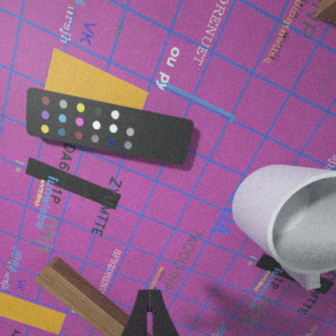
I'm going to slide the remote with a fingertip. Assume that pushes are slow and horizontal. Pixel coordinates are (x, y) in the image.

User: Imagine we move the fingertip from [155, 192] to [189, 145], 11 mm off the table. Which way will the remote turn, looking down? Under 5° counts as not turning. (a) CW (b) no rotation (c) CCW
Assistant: c
